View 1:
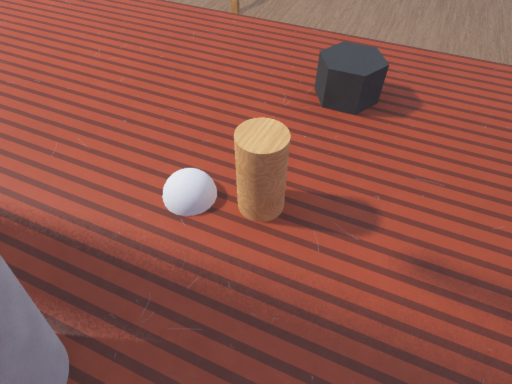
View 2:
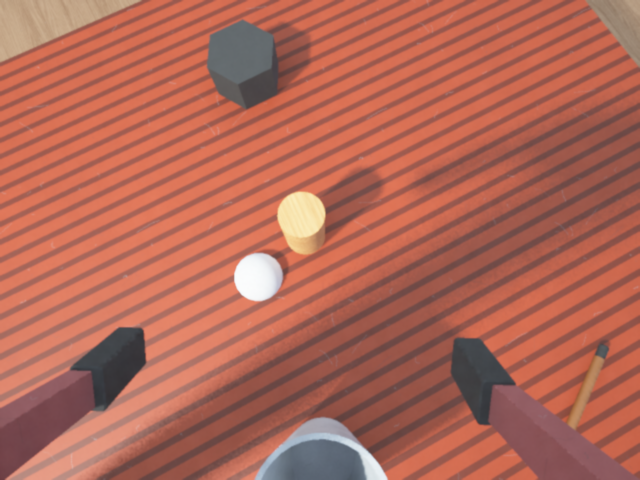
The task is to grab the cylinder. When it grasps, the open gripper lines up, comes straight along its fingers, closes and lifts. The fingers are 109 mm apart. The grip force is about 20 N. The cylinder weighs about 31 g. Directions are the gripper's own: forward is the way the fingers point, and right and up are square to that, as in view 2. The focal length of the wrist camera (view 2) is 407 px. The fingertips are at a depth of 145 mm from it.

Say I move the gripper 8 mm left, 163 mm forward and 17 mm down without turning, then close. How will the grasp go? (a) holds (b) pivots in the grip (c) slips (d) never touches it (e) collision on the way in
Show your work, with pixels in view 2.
Open fingertips: [232, 266] and [376, 270]
Their height above the table: 28 mm
Way in: clear.
Between the pads: nothing. They close 12 mm to the side of it.
Answer: d
